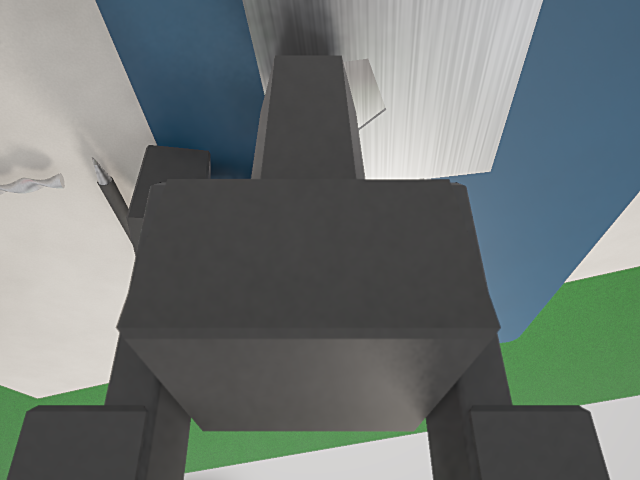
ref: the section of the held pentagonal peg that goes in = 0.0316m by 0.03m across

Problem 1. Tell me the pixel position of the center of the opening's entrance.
(339, 102)
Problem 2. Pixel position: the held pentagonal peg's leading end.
(308, 97)
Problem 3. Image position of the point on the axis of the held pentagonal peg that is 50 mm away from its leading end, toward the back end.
(308, 209)
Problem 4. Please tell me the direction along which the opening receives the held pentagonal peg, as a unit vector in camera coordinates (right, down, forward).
[-0.02, -0.77, 0.63]
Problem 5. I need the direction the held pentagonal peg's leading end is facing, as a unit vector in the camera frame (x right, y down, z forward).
[0.00, -0.77, 0.63]
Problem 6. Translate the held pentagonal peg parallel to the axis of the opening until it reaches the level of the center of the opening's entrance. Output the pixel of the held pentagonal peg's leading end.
(307, 86)
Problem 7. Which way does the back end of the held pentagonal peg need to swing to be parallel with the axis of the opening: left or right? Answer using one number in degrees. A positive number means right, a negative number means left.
1.3
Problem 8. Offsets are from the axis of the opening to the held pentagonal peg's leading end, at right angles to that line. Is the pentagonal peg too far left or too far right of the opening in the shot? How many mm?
Left, 10.1 mm
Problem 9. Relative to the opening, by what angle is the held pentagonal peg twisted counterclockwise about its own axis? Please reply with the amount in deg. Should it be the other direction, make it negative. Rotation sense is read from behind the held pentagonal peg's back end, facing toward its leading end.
-7.4
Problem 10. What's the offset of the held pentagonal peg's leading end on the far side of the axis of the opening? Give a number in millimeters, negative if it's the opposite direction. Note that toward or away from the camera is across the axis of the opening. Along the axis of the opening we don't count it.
-7.1
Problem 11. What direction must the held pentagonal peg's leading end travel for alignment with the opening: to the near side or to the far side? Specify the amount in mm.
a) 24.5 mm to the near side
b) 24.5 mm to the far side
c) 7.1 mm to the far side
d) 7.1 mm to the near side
c
